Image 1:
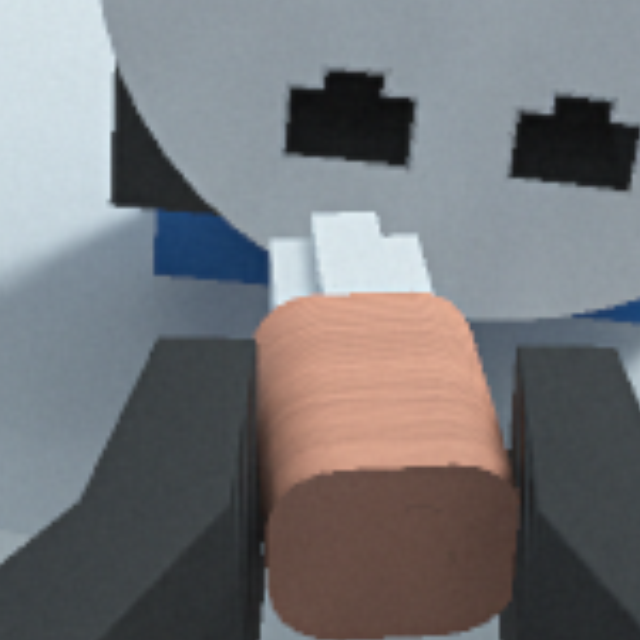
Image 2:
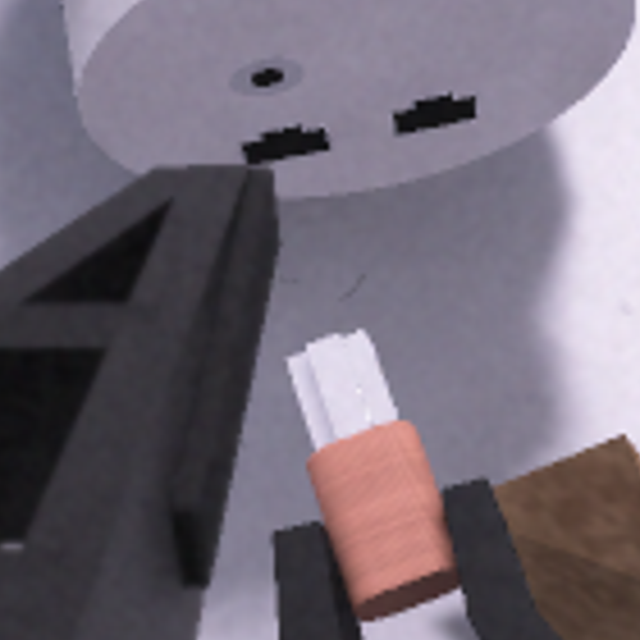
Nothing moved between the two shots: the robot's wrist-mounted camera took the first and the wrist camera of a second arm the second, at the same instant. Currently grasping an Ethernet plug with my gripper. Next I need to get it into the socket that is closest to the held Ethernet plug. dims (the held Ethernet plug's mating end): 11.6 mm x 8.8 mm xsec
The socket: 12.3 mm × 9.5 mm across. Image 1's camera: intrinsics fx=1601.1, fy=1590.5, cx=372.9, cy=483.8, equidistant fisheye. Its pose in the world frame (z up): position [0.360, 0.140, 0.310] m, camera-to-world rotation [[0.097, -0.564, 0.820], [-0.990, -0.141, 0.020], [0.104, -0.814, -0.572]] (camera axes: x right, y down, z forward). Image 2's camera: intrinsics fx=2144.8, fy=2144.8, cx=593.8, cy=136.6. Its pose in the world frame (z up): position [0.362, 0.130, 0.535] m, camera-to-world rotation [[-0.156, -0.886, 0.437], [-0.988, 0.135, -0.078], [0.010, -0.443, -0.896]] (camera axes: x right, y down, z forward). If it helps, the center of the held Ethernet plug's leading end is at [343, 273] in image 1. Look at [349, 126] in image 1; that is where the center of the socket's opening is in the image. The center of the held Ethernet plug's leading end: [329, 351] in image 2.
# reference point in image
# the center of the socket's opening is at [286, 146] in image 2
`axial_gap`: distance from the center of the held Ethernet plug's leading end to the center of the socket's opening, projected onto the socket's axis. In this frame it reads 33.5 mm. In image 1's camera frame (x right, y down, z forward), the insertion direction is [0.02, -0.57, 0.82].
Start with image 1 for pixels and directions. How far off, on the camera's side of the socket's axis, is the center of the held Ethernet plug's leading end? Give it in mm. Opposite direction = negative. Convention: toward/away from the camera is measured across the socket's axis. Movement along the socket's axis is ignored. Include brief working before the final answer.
Image 1: tip at [343, 273], socket at [349, 126]
Image 2: tip at [329, 351], socket at [286, 146]
Let g be the gap along the axis, d the offset away from image 1's camera, and s the offset to the right in image 1
s ≈ 0.5 mm
In image 1 it looks 11.8 mm out along the axis: 0.38 g + 0.93 d = 11.8
In image 2 it looks 29.4 mm out along the axis: 0.89 g + 0.45 d - 0.03 s = 29.4
Solving: g = 33.6 mm, d = -1.0 mm
=> 1.0
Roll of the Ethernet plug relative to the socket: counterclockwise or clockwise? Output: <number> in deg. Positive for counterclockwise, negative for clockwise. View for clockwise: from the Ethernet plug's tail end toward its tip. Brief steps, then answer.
Across its tip, its midline runs from [270, 275] to [415, 270]
Matched to the socket, that would run from [270, 270] to [414, 276]
So it's rolled about 5° counterclockwise
=> 5
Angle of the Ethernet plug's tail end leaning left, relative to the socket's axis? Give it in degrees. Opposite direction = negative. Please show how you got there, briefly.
Tip at [343, 273]
30 mm back along its center line: [383, 491]
If it were straight, that would be at [327, 487]
The difference has a component of 56.2 px right
At about 15.62 px/mm, that's 56.2 / 15.62 = 3.6 mm
Its tail end leans asin(3.6 / 30) = 7° that way, so its tip points left
=> -7
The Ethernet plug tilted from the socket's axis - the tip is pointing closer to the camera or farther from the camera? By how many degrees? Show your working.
If it were straight, the Ethernet plug would be seen about 27° from end-on
It's seen about 28° from end-on
Its tail end leans 28 - 27 = 1° farther from the camera, so its tip points closer to the camera
=> 1° closer
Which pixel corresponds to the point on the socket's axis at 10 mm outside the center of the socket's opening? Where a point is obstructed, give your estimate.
[346, 166]
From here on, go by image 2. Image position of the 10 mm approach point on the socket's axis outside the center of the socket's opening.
[297, 206]
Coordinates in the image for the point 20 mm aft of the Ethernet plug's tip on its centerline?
[373, 480]
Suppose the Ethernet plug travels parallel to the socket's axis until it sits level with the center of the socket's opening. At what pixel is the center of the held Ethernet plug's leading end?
[288, 143]
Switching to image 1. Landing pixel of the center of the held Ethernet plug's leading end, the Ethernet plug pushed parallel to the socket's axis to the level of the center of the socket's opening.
[354, 118]
